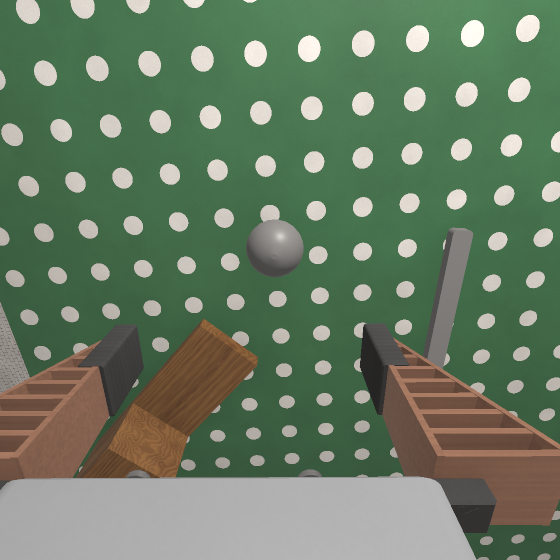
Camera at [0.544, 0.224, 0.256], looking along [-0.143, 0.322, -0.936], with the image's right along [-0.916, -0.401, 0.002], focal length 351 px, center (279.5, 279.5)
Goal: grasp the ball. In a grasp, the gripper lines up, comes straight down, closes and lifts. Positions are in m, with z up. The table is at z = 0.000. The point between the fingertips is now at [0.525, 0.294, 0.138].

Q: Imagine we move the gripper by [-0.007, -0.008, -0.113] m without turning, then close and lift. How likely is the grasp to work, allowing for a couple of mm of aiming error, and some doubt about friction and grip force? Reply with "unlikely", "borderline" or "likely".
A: borderline

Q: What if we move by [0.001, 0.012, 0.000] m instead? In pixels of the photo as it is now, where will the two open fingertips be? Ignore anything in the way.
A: [130, 369] and [344, 368]

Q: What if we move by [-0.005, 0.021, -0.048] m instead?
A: [173, 333] and [332, 332]

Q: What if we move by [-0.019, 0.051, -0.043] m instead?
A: [177, 391] and [330, 391]

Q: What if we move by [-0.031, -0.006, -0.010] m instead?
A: [225, 348] and [428, 347]

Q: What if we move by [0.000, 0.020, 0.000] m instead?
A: [127, 385] and [337, 384]

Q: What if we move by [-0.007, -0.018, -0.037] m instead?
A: [195, 280] and [375, 279]

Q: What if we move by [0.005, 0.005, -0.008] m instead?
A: [131, 342] and [339, 341]

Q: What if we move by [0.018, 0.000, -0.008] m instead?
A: [103, 320] and [316, 319]
